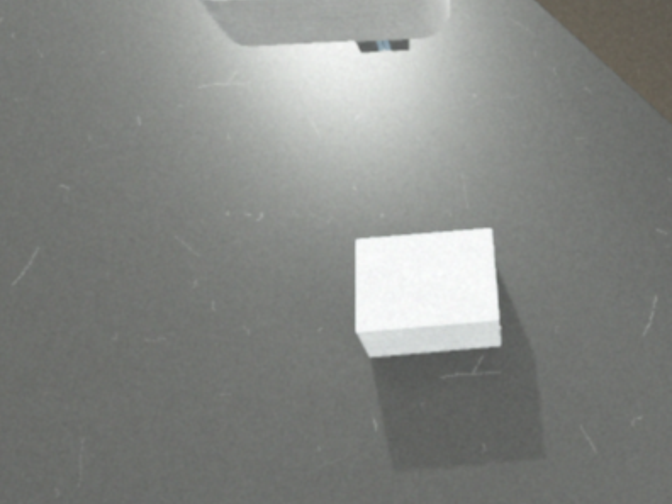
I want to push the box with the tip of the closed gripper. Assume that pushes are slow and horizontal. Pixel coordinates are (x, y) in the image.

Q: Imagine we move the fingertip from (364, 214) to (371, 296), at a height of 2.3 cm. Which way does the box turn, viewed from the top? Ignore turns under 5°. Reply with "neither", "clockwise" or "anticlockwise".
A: anticlockwise
